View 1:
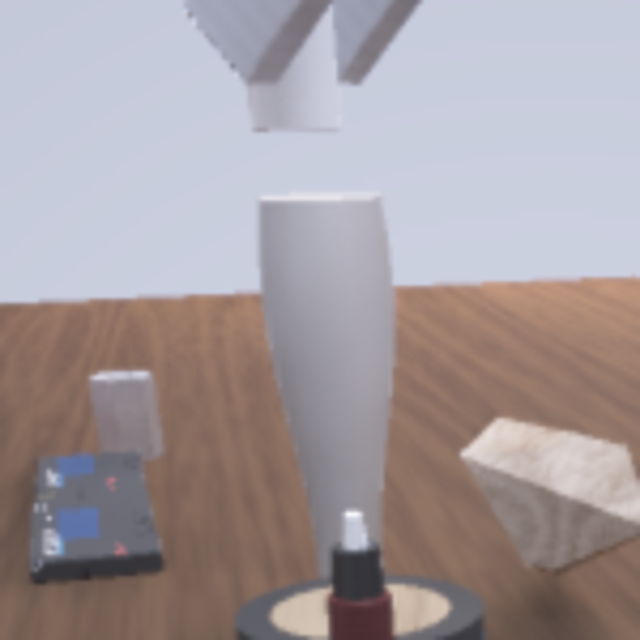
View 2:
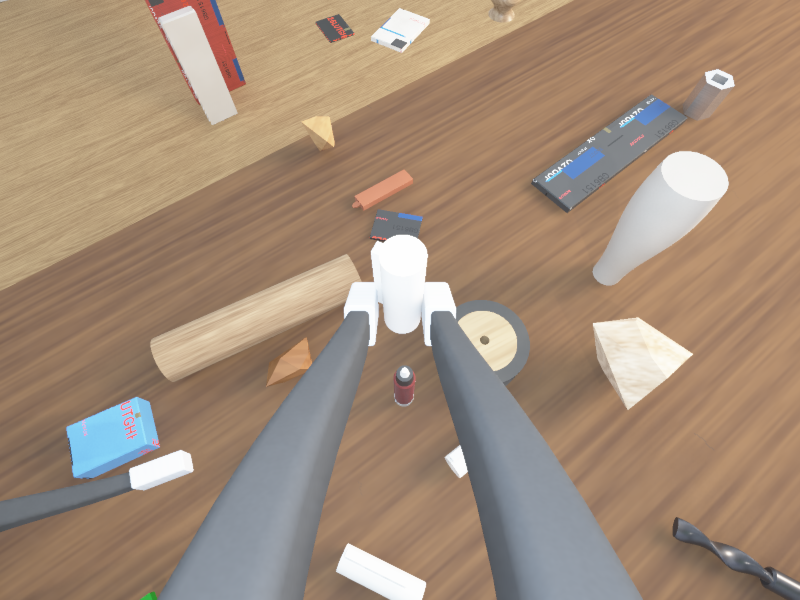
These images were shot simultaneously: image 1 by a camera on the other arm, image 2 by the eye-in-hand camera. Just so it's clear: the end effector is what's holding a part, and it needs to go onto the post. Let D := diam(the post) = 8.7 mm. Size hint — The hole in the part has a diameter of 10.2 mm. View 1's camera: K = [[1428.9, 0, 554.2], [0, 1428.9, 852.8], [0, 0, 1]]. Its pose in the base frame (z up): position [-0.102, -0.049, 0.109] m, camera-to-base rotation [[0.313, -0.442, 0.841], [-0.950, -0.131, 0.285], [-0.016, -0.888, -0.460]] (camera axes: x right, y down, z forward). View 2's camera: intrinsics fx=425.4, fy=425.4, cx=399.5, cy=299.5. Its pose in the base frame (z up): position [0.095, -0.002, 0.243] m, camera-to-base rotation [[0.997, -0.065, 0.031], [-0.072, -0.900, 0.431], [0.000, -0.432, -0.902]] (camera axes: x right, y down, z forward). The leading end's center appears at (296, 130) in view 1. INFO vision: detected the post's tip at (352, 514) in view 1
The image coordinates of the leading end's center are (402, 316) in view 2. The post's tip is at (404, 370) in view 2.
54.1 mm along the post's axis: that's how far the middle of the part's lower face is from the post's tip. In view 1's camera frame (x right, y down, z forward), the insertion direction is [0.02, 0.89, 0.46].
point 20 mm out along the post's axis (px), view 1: (341, 382)
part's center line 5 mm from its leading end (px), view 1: (292, 89)
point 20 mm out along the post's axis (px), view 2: (405, 356)
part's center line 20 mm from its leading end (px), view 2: (402, 290)
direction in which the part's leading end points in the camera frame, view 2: [0.00, 0.43, 0.90]
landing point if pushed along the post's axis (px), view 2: (401, 363)
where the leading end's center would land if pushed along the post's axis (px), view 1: (330, 514)
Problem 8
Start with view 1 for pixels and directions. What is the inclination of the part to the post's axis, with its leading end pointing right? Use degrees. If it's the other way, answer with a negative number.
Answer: 0
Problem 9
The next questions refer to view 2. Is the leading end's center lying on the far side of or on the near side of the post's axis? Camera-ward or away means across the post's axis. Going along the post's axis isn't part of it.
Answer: far side
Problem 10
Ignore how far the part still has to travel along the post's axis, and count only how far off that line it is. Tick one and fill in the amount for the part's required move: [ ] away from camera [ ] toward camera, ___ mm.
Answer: Toward camera, 3.2 mm
